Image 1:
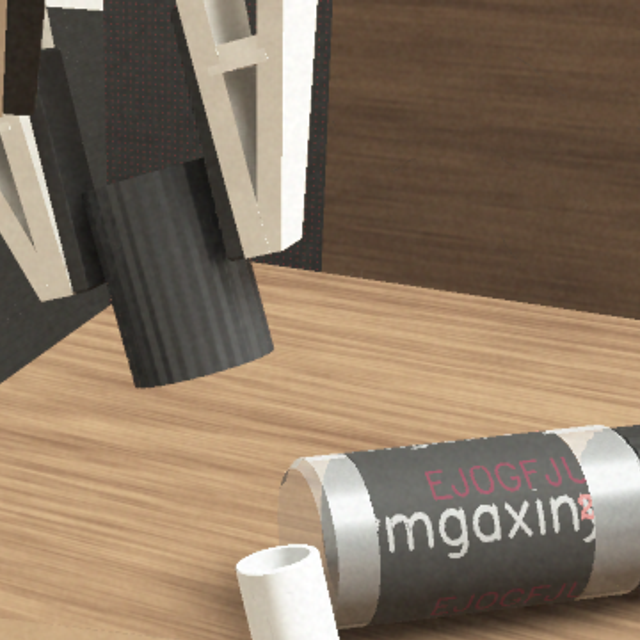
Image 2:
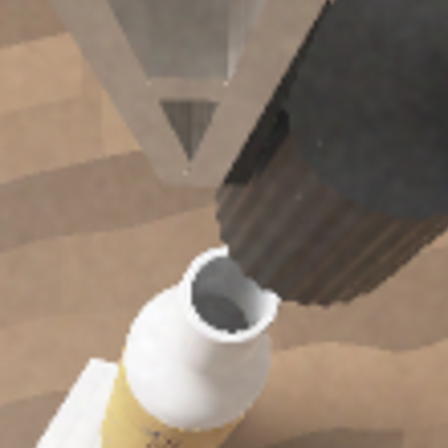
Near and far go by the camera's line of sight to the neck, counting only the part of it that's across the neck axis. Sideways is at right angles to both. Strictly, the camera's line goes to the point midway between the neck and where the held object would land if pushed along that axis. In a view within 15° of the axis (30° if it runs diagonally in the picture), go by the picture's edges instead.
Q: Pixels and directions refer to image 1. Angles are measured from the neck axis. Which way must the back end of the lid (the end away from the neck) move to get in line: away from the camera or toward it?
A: Toward it
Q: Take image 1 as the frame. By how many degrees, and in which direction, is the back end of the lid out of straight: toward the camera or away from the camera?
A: 3°, away from the camera
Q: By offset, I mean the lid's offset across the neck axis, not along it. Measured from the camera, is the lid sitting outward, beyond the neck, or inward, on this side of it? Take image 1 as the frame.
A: Outward
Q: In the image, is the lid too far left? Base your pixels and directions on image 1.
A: Yes
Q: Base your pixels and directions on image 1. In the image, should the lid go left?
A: No
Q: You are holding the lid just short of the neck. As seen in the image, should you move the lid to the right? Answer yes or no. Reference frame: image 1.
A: Yes
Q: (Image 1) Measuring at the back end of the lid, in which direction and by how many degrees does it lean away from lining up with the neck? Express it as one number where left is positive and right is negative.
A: +2°
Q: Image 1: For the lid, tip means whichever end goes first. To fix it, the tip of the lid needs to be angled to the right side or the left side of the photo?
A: It needs to be angled to the left side.
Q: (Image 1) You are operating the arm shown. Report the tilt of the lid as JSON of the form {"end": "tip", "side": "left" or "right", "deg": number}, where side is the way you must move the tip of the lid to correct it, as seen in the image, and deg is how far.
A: {"end": "tip", "side": "left", "deg": 2}
